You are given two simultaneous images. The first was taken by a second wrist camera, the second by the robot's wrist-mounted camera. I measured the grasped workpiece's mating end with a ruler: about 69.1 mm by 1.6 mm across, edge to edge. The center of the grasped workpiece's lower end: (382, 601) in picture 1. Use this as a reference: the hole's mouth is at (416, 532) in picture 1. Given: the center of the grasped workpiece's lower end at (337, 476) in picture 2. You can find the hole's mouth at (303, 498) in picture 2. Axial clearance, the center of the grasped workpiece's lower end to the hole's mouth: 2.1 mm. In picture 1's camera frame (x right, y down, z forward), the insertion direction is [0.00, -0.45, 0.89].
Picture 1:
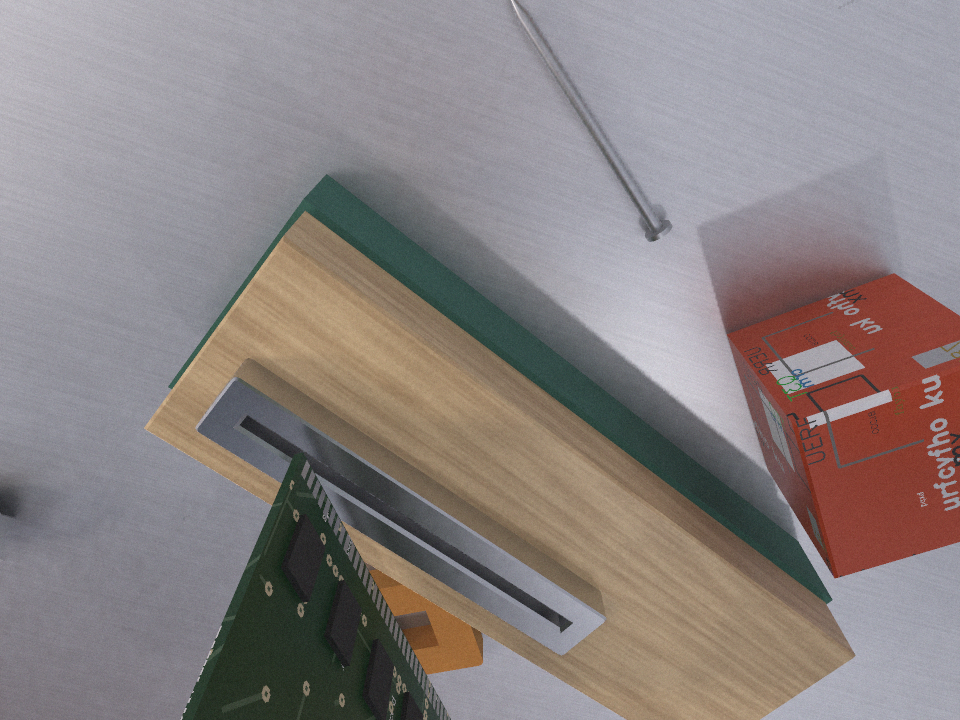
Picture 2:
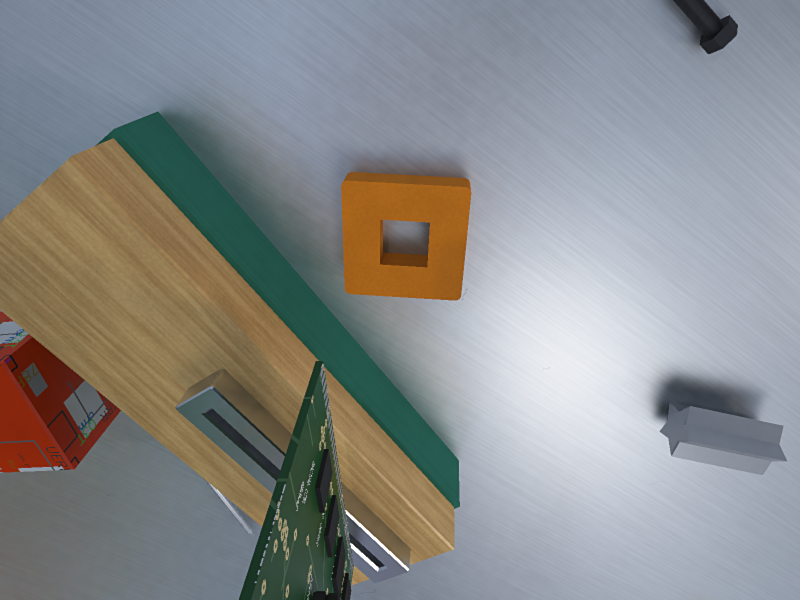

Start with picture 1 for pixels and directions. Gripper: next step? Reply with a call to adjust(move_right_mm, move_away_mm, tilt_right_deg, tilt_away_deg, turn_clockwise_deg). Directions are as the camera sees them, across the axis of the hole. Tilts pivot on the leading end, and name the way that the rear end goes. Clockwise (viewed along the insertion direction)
adjust(4.1, -14.9, 1, -3, -32)
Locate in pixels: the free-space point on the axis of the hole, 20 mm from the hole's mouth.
(404, 622)
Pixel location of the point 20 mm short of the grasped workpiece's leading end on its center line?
(363, 702)
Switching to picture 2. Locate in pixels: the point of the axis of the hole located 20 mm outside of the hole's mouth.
(282, 571)
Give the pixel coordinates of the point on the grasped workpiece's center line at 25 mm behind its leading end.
(318, 571)
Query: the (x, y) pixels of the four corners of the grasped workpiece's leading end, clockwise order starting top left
(316, 365), (324, 365), (353, 562), (347, 562)
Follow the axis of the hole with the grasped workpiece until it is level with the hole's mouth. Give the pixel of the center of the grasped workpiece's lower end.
(338, 469)
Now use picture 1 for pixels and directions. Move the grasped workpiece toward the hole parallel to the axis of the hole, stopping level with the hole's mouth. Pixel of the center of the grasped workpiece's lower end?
(383, 593)
